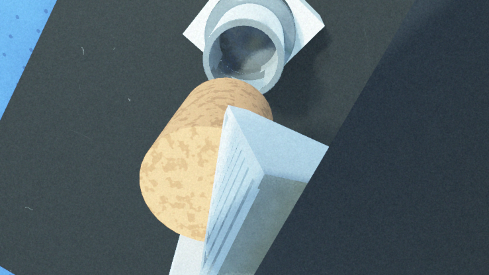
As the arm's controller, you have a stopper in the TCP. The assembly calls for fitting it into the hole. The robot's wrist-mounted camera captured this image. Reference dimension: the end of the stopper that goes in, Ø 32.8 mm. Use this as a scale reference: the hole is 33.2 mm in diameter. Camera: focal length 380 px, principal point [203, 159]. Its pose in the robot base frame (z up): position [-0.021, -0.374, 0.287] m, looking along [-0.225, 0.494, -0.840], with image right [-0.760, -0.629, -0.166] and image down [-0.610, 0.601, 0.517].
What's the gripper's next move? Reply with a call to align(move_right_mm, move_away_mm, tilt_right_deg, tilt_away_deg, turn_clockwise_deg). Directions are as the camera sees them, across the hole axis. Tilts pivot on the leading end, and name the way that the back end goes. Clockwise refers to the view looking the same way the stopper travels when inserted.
align(0.1, 0.1, 0, 0, 0)
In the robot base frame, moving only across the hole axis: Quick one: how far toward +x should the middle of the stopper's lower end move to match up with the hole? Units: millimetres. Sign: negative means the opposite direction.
-0.1
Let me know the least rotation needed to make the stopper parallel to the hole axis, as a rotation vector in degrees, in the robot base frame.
[0, 0, 0]
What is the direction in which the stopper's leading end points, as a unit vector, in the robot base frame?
[0.00, 0.00, -1.00]
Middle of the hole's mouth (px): [242, 61]
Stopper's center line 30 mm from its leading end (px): [212, 171]
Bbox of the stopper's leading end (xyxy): [181, 77, 272, 160]
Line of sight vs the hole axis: 17 degrees
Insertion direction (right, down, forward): [0.17, -0.52, 0.84]
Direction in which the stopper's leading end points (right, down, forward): [0.17, -0.52, 0.84]
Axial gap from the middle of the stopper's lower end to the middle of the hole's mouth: 67.8 mm
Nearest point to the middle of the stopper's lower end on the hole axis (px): [226, 122]
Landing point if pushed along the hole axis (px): [242, 61]
